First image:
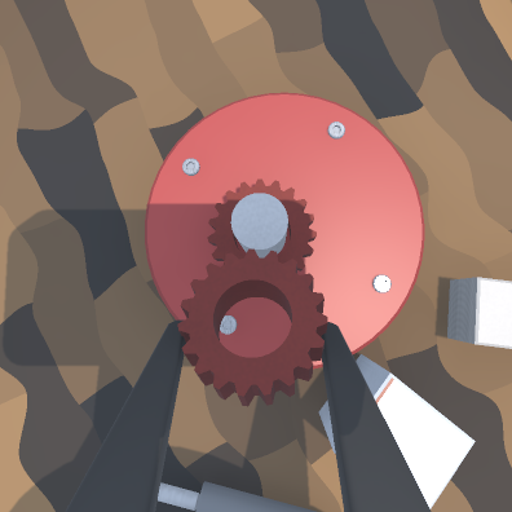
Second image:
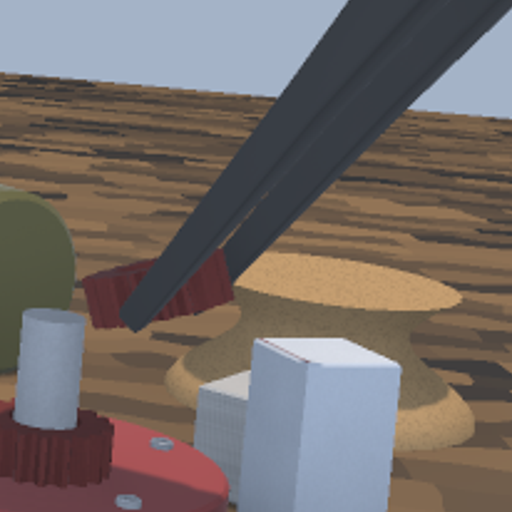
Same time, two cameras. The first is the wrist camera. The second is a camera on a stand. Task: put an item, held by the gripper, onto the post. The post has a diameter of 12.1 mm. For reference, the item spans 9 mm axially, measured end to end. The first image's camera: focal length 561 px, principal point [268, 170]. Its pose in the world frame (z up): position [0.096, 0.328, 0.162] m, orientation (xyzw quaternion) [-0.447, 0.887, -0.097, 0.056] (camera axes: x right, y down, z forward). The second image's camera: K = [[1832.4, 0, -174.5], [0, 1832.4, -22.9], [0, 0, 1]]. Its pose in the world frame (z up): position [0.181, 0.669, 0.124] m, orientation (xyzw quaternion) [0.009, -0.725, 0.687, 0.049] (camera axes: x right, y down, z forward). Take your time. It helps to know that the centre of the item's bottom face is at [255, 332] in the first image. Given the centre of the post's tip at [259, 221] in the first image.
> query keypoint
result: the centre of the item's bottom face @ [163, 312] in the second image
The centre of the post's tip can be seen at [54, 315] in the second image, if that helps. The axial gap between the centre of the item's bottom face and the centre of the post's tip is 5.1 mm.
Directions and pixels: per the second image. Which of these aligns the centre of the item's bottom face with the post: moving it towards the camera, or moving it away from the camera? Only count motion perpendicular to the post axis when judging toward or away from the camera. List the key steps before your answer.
Leading end at [163, 312], post at [54, 315]
Gap along the axis ≈ 5.1 mm
Pushed straight on, it lands at [161, 340]
Its miss has a component of 11.0 px towards the camera
Scale that way ≈ 1.18 px/mm
Offset = 11.0 / 1.18 = 9.3 mm
So: Away

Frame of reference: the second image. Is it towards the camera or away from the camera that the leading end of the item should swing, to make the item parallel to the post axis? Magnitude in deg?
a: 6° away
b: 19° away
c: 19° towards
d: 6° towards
a

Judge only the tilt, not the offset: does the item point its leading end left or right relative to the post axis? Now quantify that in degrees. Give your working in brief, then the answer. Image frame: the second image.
Leading end at [163, 312]
10 mm back along its center line: [150, 260]
If it were straight, that would be at [168, 259]
The difference has a component of 17.5 px left
At about 5.45 px/mm, that's 17.5 / 5.45 = 3.2 mm
Its tail end leans asin(3.2 / 10) = 19° that way, so its leading end points right
So: Right, 19°

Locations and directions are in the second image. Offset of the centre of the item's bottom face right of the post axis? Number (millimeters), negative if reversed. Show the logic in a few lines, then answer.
Leading end at [163, 312], post at [54, 315]
Gap along the axis ≈ 5.1 mm
Pushed straight on, it lands at [161, 340]
Its miss has a component of 108.5 px right
Scale that way ≈ 5.33 px/mm
Offset = 108.5 / 5.33 = 20.4 mm
So: +20.4
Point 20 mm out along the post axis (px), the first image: [256, 205]
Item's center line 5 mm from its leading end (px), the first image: [254, 324]
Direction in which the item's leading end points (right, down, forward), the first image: [0.04, 0.54, 0.84]
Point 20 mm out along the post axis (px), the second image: [63, 213]
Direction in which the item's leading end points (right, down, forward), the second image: [0.22, 0.97, -0.11]
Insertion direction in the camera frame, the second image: [-0.08, 1.00, 0.05]
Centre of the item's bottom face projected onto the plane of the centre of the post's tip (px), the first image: [256, 331]
